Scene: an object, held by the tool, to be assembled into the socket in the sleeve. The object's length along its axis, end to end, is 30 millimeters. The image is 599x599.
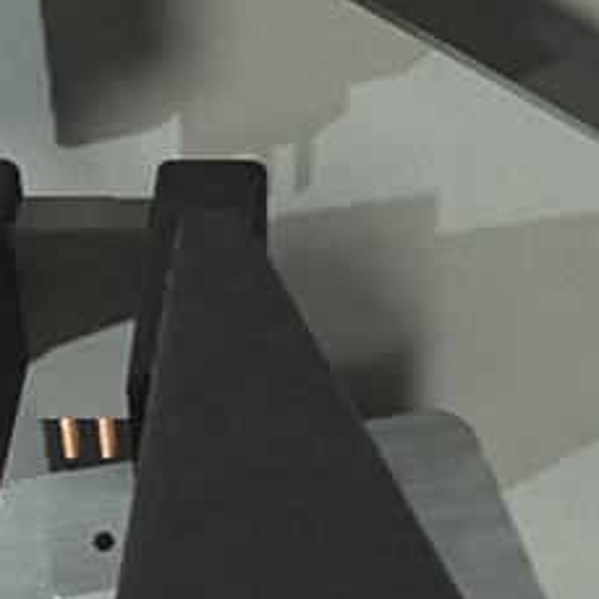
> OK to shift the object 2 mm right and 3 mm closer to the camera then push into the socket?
No. Turn the object 12.8 degrees counterclockwise, as seen from its back end. Then make that move, and slide it straight in.
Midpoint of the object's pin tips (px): (109, 452)
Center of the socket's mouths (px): (140, 534)
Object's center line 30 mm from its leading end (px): (84, 213)
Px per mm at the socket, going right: 10.4
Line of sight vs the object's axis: 39.6 degrees
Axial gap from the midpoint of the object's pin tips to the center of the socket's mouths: 8 mm
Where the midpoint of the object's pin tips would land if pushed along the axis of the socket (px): (115, 508)
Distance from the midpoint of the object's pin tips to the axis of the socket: 4 mm
